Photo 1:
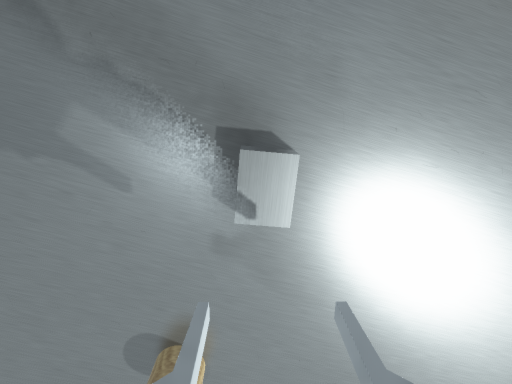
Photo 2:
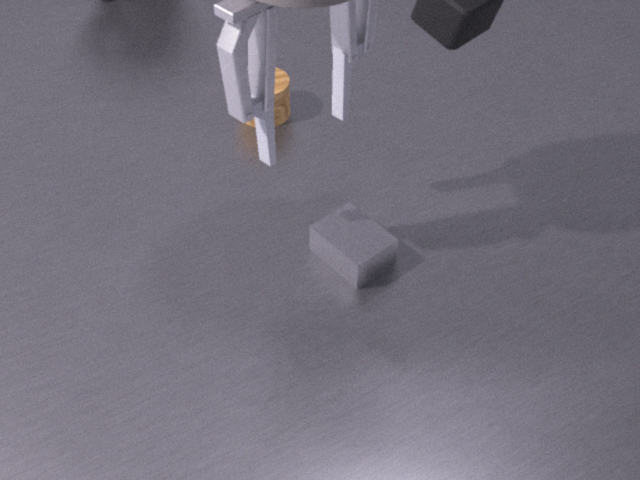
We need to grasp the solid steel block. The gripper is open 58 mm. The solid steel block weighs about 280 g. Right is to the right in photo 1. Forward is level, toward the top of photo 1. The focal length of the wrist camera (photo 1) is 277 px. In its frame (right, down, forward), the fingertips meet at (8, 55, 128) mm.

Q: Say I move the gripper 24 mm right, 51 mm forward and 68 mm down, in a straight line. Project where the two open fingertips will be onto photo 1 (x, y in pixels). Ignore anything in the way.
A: (258, 172) and (347, 172)

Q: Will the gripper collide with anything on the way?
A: Yes

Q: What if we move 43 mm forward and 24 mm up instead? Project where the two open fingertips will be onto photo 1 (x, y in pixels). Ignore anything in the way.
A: (192, 252) and (365, 252)
